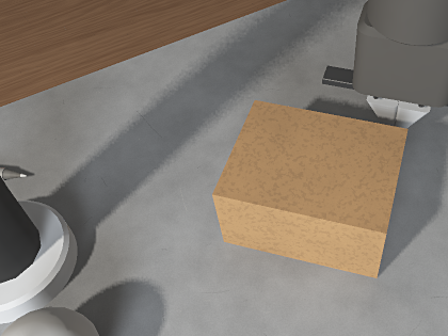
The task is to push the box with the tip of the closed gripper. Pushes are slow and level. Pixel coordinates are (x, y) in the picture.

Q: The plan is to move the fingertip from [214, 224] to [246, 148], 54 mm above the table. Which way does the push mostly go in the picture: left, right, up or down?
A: up

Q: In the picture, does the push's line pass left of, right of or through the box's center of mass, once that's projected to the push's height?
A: Left of it

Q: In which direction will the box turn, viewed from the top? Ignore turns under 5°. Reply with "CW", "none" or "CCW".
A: CW
